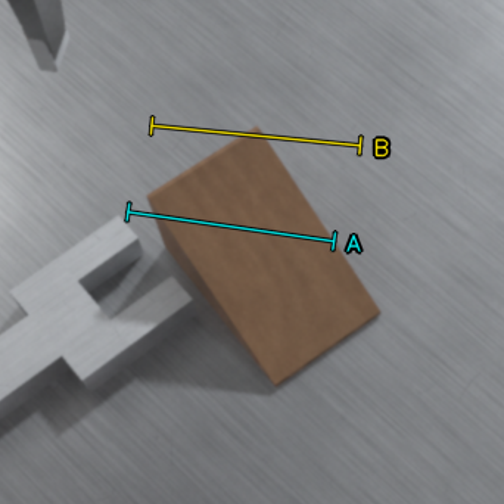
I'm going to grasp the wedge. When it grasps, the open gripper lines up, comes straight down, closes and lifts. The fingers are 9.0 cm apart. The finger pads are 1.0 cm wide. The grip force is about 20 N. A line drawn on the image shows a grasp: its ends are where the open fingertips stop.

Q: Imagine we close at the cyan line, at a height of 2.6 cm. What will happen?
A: It slips out of the fingers as they lift.
